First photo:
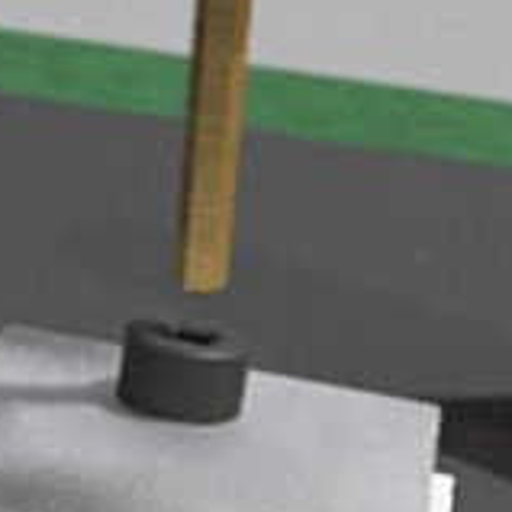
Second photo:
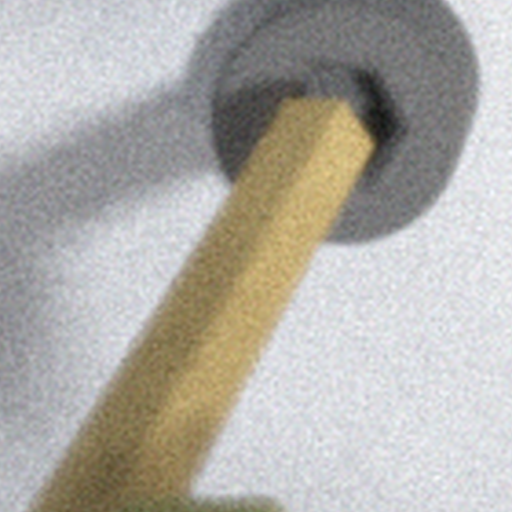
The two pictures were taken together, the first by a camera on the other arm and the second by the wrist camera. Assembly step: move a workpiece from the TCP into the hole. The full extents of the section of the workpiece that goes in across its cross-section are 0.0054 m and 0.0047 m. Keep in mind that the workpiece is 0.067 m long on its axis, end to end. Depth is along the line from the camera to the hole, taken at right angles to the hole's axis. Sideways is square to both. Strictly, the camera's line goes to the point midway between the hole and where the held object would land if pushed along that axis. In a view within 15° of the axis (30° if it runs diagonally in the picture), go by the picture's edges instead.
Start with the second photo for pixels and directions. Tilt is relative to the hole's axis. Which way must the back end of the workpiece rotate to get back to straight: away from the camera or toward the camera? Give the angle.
Toward the camera, 8°
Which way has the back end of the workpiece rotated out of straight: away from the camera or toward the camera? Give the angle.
Away from the camera, 8°
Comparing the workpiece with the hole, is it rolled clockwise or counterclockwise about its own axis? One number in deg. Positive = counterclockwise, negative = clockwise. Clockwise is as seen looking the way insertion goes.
5
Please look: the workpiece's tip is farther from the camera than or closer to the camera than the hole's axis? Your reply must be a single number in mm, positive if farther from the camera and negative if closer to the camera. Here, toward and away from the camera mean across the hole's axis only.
-0.7
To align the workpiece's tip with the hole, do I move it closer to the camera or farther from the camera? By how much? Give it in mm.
farther, 0.7 mm
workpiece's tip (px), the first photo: [198, 284]
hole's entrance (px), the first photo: [189, 333]
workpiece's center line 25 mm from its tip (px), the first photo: [219, 45]
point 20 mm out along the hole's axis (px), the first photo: [220, 142]
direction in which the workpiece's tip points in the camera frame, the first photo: [-0.06, 0.91, 0.40]
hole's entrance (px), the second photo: [336, 125]
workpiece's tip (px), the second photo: [319, 140]
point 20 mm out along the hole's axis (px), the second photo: [253, 269]
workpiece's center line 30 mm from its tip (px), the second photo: [119, 487]
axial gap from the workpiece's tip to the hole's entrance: 5.0 mm
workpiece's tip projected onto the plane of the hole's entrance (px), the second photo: [337, 109]
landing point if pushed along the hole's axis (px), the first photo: [191, 331]
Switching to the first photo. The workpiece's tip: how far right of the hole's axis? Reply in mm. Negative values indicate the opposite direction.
0.1
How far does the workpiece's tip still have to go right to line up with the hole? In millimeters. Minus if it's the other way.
-0.1
